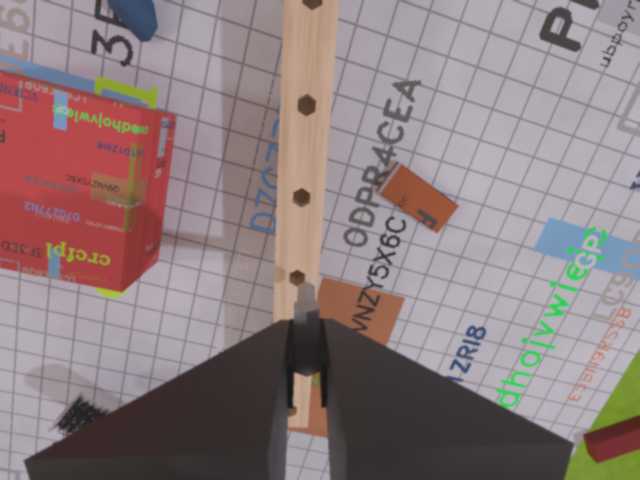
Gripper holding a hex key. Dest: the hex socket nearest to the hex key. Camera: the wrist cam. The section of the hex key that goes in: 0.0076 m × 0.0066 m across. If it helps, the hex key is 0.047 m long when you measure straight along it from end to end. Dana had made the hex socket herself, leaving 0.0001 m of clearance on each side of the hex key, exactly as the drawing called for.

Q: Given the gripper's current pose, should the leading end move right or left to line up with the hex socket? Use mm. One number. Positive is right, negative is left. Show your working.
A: Leading end at (306, 289), hex socket at (297, 278)
Gap along the axis ≈ 11.8 mm
Pushed straight in, it lands at (306, 277)
Its miss has a component of 9.0 px right
Scale that way ≈ 2.39 px/mm
Offset = 9.0 / 2.39 = 3.8 mm
Answer: -3.8

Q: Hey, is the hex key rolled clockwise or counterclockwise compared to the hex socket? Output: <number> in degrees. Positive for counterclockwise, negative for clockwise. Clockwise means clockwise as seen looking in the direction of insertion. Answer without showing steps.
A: 4

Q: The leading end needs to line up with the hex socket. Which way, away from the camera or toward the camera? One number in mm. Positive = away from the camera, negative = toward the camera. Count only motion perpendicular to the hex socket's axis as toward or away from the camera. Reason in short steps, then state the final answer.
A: Leading end at (306, 289), hex socket at (297, 278)
Gap along the axis ≈ 11.8 mm
Pushed straight in, it lands at (306, 277)
Its miss has a component of 0.6 px toward the camera
Scale that way ≈ 2.21 px/mm
Offset = 0.6 / 2.21 = 0.3 mm
Answer: 0.3

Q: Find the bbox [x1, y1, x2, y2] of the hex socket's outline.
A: [288, 269, 305, 286]

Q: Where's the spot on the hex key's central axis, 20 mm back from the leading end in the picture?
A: (306, 314)

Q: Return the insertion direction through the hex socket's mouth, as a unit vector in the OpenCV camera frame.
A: [-0.04, -0.29, 0.96]

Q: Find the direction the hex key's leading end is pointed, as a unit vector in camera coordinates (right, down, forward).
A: [-0.04, -0.28, 0.96]

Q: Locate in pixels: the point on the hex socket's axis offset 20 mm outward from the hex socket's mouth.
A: (295, 299)

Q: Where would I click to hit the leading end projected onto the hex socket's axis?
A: (296, 290)

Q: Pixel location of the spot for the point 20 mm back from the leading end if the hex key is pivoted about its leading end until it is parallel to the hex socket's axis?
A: (306, 315)
